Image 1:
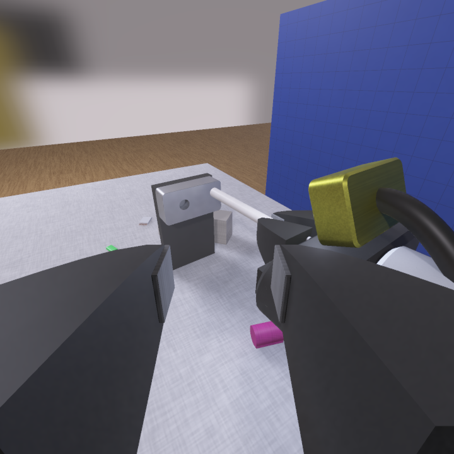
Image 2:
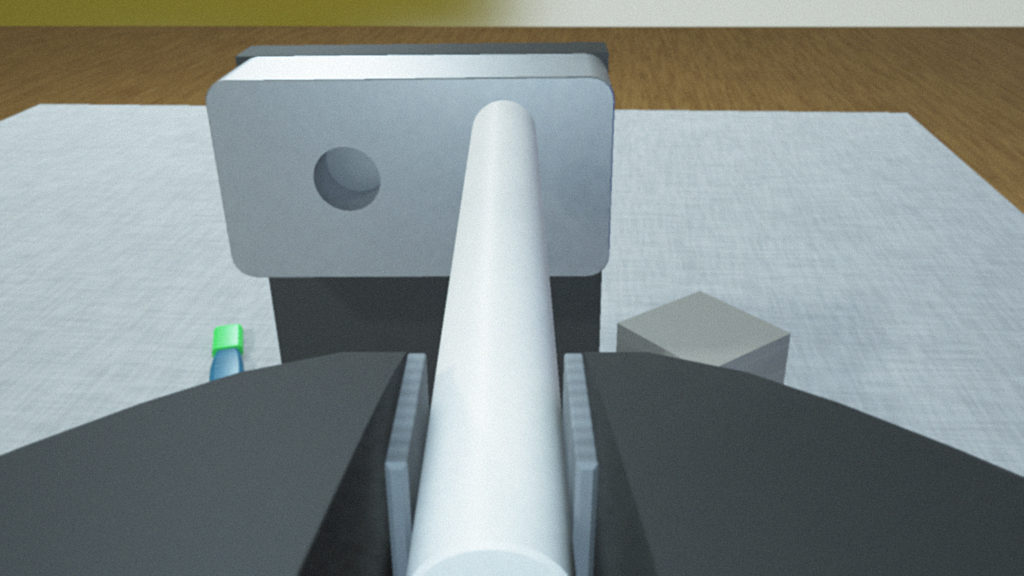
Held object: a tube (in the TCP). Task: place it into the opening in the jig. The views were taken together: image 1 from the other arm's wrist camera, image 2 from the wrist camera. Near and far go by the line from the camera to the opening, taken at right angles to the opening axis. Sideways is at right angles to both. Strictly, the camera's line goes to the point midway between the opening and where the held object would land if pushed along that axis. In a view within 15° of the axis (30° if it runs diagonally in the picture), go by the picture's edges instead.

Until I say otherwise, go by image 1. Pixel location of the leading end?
(213, 192)

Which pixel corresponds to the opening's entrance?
(184, 204)

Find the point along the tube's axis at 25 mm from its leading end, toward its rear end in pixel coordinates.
(226, 199)

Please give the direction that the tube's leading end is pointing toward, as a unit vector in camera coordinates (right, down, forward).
[-0.59, -0.41, 0.69]

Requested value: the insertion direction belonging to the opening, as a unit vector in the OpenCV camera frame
[-0.57, -0.42, 0.71]

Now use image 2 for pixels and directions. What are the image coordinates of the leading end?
(504, 132)

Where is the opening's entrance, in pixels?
(346, 179)

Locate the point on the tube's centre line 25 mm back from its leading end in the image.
(502, 181)

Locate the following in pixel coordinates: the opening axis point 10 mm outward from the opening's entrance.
(336, 197)

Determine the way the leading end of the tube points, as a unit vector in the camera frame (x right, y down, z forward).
[0.00, -0.43, 0.90]

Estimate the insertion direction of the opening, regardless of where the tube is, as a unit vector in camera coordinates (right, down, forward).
[0.03, -0.44, 0.90]

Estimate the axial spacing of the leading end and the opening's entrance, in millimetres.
15.2

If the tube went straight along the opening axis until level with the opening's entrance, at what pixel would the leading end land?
(507, 109)

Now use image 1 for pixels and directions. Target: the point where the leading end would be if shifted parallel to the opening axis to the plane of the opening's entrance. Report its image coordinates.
(207, 188)

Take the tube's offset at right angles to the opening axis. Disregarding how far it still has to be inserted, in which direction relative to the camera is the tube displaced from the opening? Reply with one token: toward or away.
away

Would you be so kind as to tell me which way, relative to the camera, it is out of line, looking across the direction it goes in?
Away from the camera

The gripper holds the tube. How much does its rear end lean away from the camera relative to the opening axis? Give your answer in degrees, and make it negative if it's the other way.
1

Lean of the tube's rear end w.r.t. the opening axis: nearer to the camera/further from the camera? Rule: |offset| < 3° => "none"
none

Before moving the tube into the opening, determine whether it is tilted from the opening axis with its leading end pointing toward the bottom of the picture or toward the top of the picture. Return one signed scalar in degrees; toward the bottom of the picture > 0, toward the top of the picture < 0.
1

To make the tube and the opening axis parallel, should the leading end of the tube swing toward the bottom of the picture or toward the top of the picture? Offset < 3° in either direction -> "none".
none

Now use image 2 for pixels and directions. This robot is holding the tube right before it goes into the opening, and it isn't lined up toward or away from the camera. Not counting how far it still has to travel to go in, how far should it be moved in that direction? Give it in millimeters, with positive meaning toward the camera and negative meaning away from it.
-24.7 mm

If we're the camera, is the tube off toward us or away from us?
toward us

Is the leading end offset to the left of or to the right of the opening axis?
right
